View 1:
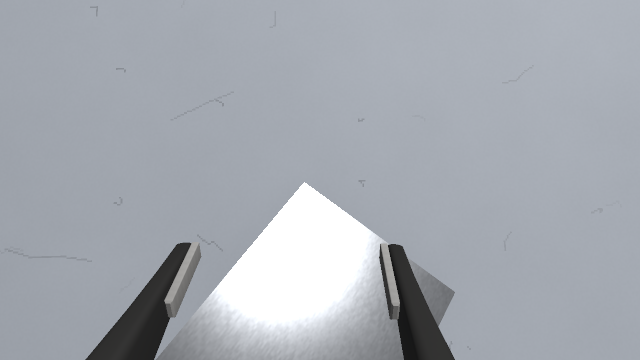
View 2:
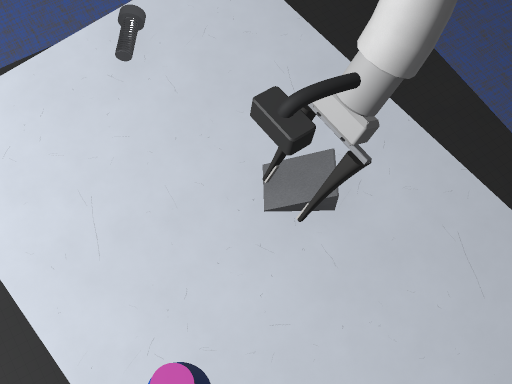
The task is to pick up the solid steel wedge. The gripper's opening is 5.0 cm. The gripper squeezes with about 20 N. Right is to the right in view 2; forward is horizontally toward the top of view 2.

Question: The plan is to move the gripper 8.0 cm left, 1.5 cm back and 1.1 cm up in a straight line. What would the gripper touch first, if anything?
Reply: Nothing
